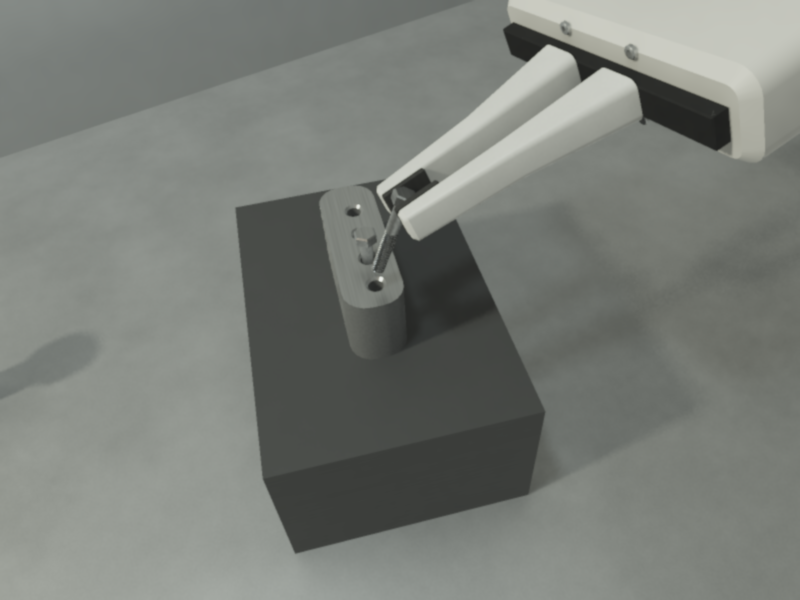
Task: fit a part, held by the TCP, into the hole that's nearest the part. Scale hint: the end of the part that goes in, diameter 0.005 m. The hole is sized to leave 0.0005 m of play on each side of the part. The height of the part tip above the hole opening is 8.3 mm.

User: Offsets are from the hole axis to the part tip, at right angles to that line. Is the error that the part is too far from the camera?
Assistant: No
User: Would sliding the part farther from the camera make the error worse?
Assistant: No
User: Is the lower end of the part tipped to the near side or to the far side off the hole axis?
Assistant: near side
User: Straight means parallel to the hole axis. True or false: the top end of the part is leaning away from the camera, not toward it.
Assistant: True
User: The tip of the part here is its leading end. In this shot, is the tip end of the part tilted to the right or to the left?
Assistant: It's tilted to the left.
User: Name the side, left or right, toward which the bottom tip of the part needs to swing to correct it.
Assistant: right
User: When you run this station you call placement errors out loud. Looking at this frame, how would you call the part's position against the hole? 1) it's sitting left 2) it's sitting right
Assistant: 2
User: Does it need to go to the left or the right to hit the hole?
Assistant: left
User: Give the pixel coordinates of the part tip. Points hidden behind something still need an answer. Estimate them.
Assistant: [377, 269]
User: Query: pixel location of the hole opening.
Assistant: [375, 284]
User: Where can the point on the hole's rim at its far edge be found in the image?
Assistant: [375, 278]
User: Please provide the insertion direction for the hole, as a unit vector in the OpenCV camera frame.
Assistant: [0.05, 0.68, 0.73]
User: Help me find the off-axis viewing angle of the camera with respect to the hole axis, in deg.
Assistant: 44°
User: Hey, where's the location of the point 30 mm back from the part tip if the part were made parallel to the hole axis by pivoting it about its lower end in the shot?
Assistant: [370, 205]
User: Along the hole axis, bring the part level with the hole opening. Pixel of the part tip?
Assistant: [379, 285]
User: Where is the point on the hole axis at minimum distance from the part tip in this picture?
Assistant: [374, 268]
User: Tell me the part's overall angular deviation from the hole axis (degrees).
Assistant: 21°
